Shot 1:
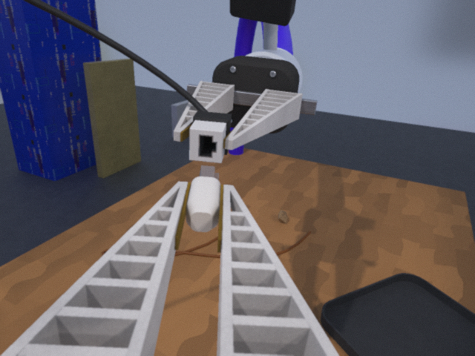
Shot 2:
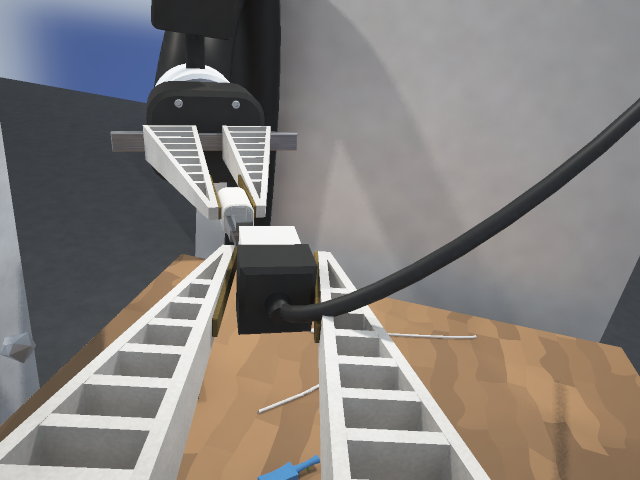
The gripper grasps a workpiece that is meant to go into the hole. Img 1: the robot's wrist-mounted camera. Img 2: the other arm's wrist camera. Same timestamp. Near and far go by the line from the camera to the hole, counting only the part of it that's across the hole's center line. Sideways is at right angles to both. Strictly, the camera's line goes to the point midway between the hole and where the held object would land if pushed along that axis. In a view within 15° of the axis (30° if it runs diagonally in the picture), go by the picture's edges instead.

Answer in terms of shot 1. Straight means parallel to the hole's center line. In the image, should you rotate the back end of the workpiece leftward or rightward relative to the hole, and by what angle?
Leftward, 5°
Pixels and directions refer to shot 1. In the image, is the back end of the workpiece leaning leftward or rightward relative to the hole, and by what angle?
Rightward, 5°
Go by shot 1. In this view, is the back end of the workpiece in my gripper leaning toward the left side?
No
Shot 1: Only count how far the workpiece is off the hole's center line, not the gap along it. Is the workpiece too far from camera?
Yes
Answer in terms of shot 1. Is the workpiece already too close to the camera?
No
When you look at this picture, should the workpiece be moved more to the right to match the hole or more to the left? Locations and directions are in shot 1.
left
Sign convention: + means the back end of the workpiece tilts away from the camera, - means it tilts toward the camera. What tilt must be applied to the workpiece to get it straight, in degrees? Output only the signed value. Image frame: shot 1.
+2
